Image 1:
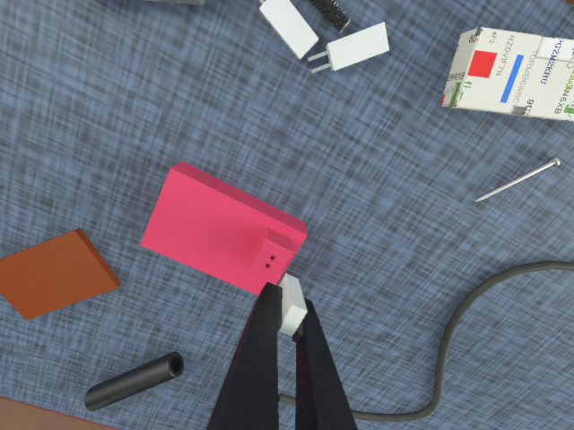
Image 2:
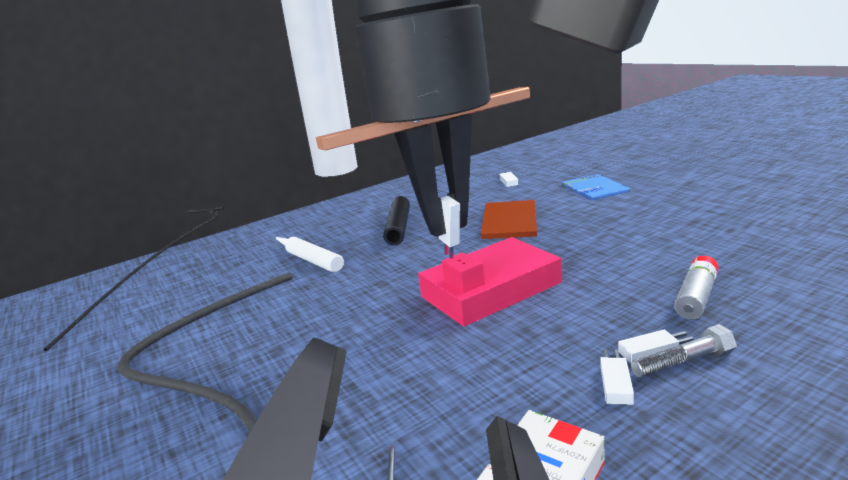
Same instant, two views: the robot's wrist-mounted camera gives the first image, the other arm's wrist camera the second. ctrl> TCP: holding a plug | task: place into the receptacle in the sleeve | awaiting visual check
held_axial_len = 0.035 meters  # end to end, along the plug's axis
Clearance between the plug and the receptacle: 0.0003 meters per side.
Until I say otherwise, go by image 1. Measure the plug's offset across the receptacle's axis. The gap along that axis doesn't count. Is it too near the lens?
No

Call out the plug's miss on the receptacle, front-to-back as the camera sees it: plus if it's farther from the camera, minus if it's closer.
+4 mm

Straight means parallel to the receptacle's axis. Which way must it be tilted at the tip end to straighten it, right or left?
right

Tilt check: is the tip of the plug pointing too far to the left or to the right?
left

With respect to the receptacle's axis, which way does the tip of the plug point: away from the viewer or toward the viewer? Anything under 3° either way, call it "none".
Away

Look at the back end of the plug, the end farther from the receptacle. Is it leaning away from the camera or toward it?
Toward it

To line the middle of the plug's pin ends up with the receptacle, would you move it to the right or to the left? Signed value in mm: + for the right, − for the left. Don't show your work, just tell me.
-7

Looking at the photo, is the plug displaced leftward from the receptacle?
No
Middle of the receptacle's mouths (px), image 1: (270,262)
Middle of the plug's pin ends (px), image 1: (284,276)
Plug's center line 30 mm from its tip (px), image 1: (290,313)
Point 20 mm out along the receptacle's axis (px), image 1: (268,288)
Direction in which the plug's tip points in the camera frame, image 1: [-0.09, -0.23, 0.97]
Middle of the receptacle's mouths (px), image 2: (461,261)
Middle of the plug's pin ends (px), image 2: (448,256)
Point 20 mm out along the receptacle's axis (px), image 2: (458,229)
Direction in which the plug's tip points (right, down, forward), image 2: [0.02, 0.86, 0.50]
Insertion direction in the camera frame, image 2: [0.13, 0.92, 0.38]
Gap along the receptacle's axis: 6 mm
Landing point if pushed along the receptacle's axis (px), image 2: (450,265)
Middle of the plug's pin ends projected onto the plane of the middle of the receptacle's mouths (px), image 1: (284,269)

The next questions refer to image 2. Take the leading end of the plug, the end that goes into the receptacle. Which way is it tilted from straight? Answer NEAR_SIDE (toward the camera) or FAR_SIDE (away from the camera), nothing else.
FAR_SIDE
